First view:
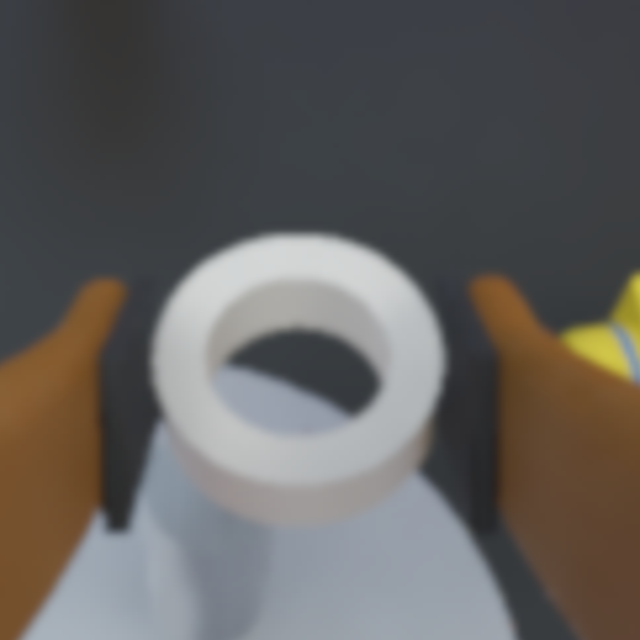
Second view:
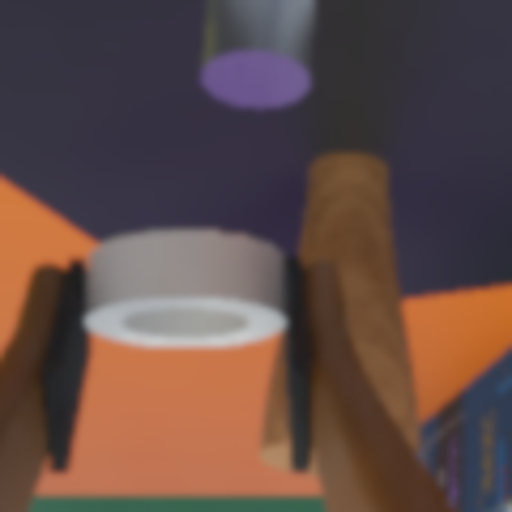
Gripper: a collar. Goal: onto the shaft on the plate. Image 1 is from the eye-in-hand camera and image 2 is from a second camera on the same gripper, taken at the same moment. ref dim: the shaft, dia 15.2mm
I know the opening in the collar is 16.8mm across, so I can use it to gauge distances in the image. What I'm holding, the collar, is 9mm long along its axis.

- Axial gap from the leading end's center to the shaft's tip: 29 mm
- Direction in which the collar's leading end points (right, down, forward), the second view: [0.00, -0.97, 0.26]
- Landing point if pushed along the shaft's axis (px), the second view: (201, 69)
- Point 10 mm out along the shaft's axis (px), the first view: (214, 451)
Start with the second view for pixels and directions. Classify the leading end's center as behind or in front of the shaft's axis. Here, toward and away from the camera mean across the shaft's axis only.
In front
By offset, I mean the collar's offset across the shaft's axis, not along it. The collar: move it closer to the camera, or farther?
Farther
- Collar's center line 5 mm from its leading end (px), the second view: (185, 296)
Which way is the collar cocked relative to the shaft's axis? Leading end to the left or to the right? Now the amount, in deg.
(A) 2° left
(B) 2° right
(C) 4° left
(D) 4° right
C
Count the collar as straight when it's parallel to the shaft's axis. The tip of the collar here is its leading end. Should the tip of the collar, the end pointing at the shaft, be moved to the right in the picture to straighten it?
Yes
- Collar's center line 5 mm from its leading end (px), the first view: (297, 374)
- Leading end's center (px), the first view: (297, 401)
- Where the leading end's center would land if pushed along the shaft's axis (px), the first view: (281, 506)
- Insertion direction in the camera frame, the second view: [0.07, -0.93, 0.36]
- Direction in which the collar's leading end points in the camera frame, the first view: [0.04, 0.60, 0.80]
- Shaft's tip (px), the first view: (212, 485)
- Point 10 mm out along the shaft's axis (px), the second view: (251, 143)
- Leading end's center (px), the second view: (185, 259)
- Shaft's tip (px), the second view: (255, 80)
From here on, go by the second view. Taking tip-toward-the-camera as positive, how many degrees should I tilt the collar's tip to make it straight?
-6 degrees
